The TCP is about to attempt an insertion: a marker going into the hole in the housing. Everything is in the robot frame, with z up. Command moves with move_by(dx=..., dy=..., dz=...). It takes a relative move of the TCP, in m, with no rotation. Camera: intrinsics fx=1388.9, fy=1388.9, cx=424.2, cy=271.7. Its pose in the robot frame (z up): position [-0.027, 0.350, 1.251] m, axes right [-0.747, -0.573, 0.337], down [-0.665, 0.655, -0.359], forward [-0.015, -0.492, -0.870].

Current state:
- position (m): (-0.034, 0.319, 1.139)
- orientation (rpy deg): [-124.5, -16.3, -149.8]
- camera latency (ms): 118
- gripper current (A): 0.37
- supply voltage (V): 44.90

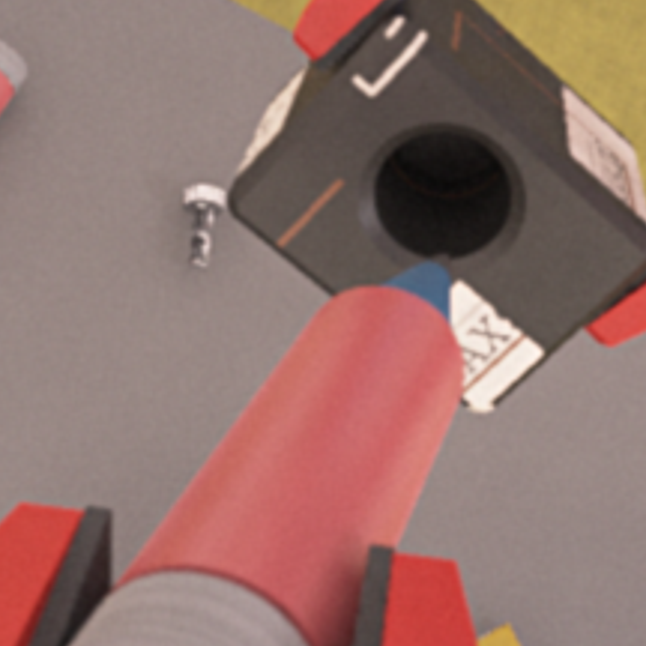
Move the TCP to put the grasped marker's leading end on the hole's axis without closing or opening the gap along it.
move_by(dx=0.002, dy=-0.001, dz=0.002)
